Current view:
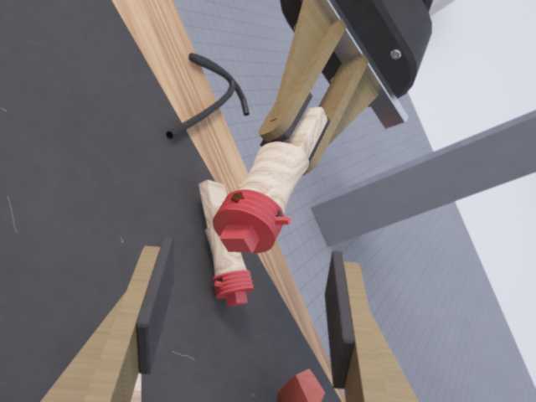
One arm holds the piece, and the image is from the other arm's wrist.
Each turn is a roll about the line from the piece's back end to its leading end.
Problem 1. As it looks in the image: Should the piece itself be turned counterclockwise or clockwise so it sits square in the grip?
counterclockwise
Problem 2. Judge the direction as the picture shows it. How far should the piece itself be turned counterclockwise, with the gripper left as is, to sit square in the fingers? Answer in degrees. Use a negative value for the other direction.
15.4
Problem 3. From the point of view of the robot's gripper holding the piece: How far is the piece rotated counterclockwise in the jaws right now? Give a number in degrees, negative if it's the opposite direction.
15.4
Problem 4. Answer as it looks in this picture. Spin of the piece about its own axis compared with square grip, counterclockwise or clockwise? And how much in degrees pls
clockwise, 15.4°
